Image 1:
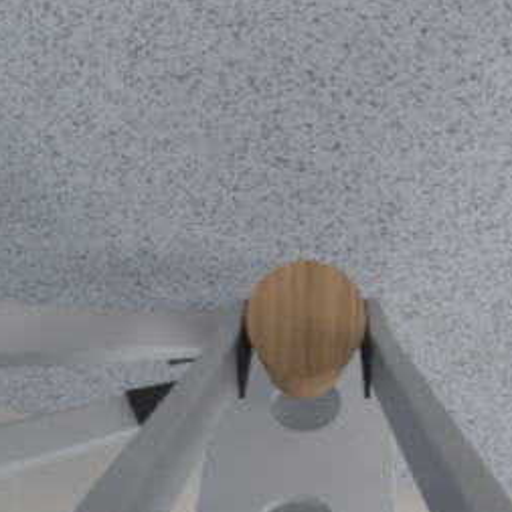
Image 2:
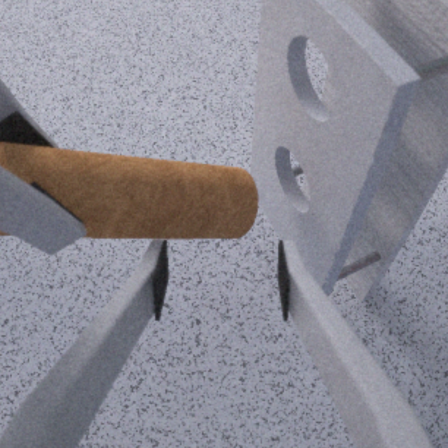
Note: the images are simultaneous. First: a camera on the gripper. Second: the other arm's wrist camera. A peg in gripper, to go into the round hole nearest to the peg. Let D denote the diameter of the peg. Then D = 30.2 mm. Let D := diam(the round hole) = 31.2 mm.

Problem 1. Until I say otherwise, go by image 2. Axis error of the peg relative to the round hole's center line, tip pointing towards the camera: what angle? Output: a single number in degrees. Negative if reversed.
-28
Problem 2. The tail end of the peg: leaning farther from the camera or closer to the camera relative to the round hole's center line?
Closer
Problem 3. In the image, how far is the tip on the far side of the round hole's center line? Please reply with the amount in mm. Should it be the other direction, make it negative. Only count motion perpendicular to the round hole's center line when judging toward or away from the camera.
0
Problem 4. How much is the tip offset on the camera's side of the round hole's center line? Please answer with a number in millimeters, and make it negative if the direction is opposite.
0
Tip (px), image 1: (303, 362)
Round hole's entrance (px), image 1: (305, 402)
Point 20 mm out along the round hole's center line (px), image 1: (304, 373)
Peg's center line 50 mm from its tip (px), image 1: (304, 345)
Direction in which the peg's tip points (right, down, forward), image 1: [-0.02, 0.39, 0.92]
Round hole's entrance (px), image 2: (291, 179)
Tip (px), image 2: (234, 202)
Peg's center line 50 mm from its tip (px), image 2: (129, 197)
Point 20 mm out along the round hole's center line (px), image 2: (251, 196)
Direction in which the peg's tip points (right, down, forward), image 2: [0.78, 0.10, 0.62]
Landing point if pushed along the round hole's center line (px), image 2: (292, 179)
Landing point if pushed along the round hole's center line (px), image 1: (304, 402)
